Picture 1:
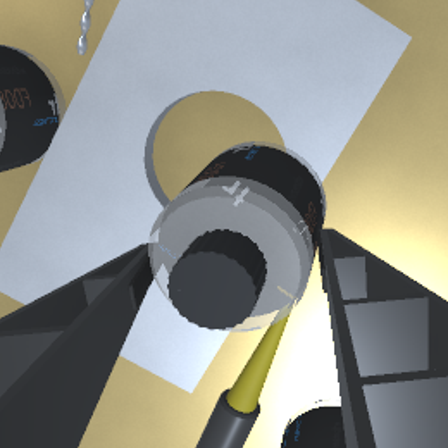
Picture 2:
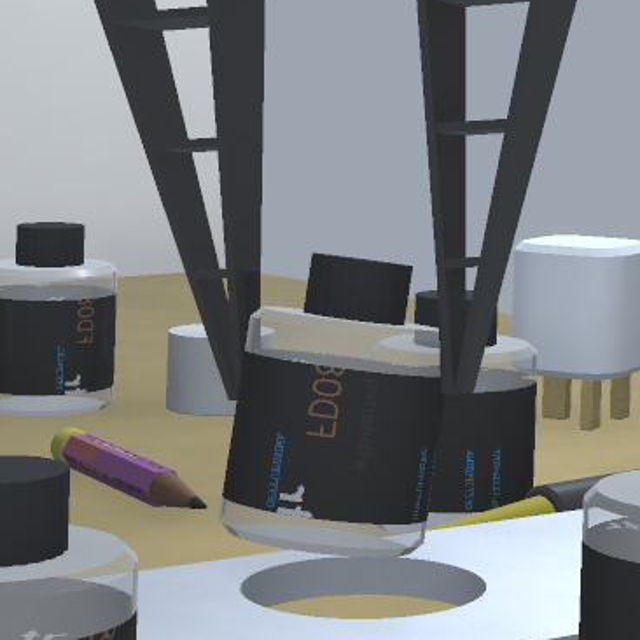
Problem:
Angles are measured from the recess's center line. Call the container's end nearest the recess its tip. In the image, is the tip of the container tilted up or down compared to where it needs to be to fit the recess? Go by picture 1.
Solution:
up

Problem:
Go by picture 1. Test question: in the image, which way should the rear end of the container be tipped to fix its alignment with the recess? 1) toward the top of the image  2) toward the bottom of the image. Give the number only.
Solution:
1

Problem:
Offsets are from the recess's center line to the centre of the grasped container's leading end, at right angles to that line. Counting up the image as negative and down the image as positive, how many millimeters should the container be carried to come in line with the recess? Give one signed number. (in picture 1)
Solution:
-11.2 mm

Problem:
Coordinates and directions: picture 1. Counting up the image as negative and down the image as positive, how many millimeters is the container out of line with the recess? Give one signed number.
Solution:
+11.2 mm

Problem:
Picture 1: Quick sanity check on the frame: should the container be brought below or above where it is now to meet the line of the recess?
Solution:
Above

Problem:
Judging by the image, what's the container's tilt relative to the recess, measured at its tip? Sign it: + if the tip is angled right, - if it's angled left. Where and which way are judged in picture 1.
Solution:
3°

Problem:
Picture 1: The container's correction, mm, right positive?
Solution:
-15.9 mm

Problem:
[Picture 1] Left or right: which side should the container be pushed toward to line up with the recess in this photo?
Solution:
left

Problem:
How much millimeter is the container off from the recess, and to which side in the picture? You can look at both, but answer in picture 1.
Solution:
15.9 mm to the right
